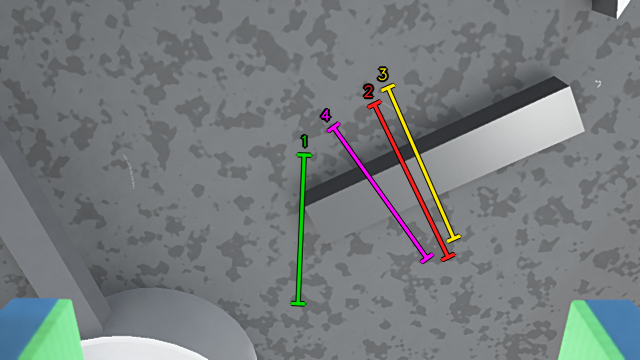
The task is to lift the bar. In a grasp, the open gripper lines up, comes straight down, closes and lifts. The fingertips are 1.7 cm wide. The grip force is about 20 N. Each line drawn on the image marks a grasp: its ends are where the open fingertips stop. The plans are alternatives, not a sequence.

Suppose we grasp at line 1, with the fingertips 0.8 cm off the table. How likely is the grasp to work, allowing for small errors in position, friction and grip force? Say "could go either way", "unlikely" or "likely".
unlikely

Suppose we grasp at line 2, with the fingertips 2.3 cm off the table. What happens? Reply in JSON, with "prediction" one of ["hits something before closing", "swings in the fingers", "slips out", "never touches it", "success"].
{"prediction": "never touches it"}
